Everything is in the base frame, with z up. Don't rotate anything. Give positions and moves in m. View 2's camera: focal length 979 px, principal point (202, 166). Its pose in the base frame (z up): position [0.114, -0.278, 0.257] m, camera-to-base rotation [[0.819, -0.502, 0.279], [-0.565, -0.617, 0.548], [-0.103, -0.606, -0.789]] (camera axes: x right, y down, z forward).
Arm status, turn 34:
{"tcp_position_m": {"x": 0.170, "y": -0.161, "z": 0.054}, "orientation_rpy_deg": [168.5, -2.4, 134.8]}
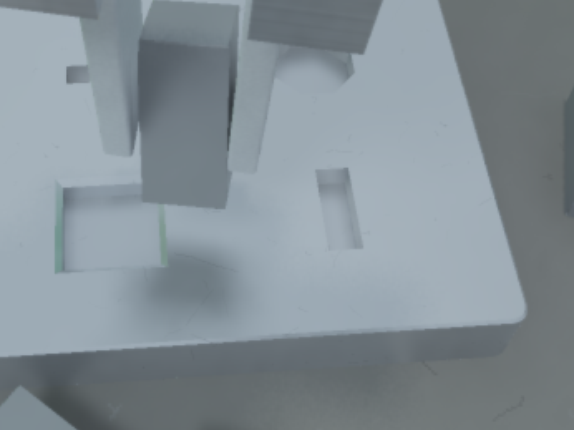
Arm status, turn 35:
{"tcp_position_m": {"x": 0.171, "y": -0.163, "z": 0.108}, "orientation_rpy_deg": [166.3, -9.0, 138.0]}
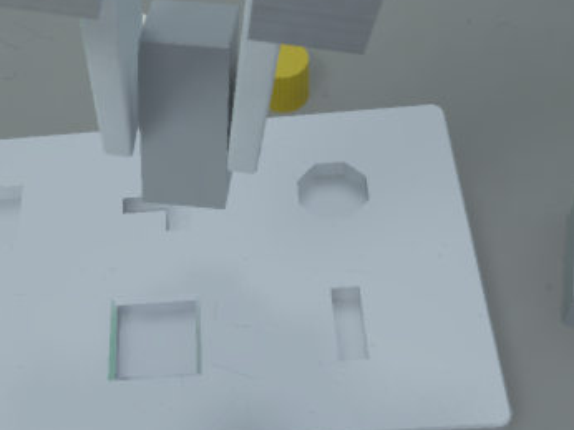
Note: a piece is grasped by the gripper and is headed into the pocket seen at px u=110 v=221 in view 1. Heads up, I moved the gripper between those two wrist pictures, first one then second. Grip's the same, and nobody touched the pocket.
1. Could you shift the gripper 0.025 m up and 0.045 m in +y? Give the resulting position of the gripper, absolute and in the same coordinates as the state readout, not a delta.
{"x": 0.171, "y": -0.118, "z": 0.133}
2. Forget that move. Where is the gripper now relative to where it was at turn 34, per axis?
{"x": 0.001, "y": -0.002, "z": 0.054}
